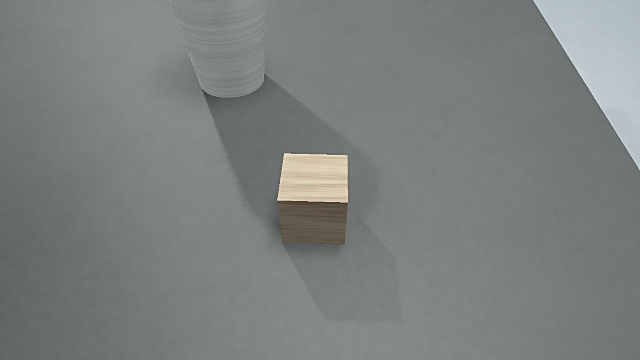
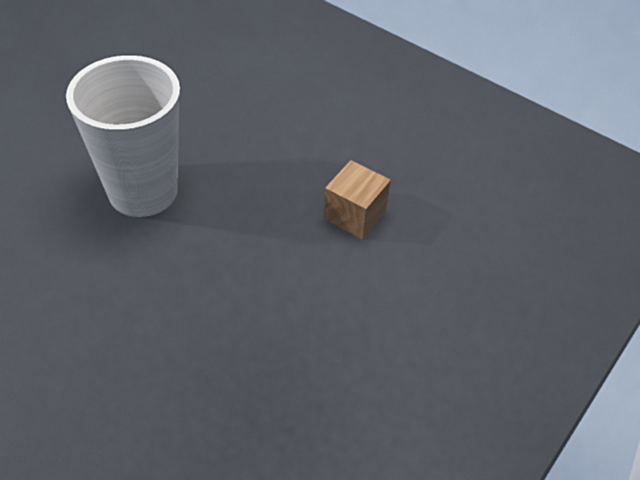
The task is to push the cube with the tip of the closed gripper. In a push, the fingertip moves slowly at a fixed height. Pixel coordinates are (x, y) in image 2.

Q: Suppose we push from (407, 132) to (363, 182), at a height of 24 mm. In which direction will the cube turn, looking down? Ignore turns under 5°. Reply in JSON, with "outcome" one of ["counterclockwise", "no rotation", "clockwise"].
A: {"outcome": "no rotation"}
